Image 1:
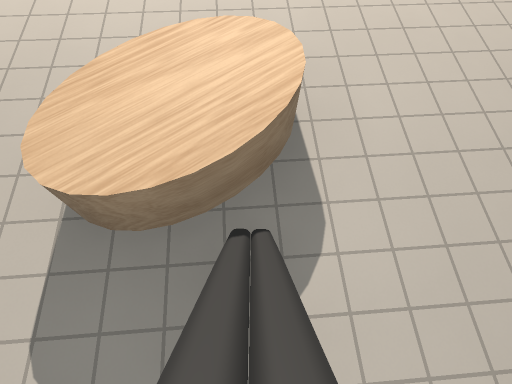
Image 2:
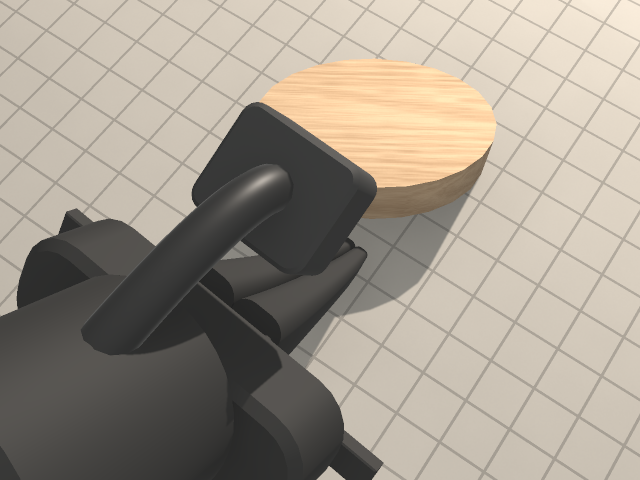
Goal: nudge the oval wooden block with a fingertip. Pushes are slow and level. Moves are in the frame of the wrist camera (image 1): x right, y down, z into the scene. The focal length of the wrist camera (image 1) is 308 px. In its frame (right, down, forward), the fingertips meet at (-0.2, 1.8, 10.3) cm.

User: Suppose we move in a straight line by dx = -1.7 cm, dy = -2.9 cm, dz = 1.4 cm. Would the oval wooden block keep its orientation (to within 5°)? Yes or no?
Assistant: Yes

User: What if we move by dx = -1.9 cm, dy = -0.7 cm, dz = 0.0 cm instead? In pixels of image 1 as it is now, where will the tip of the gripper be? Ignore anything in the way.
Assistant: (195, 224)

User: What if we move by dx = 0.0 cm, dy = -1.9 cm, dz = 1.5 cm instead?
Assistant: (251, 189)

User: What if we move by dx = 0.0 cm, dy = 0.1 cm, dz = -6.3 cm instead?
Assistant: (242, 333)
